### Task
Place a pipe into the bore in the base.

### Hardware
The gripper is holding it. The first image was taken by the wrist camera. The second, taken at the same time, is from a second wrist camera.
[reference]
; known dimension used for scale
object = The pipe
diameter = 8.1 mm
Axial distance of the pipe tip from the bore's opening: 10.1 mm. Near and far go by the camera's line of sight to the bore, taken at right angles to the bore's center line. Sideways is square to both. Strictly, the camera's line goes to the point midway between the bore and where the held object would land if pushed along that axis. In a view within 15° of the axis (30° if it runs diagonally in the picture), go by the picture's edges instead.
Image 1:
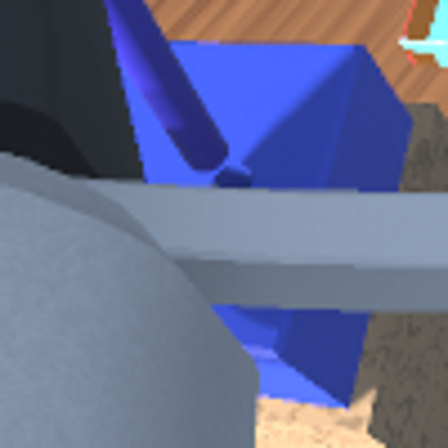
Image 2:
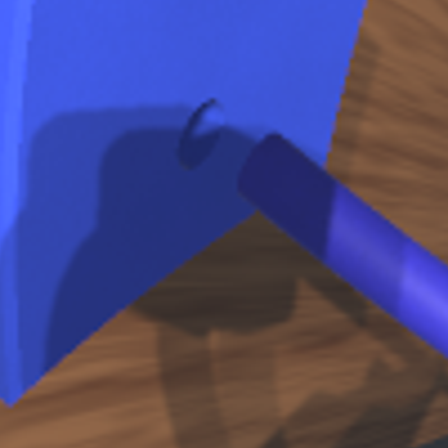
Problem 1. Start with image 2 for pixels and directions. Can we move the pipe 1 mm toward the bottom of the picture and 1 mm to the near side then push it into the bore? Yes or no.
No. Tilt the pipe's tail end 6 degrees toward the top of the picture and 6 degrees to the near side, pivoting on its tip. Then make that move, and slide it straight in.
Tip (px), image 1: (206, 153)
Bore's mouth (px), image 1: (231, 183)
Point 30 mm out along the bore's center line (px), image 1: (151, 97)
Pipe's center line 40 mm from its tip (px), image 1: (125, 19)
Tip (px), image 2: (259, 164)
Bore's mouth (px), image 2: (201, 134)
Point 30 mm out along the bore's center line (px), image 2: (374, 240)
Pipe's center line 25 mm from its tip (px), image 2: (406, 280)
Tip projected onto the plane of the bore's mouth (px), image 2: (205, 130)
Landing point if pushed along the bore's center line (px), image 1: (231, 179)
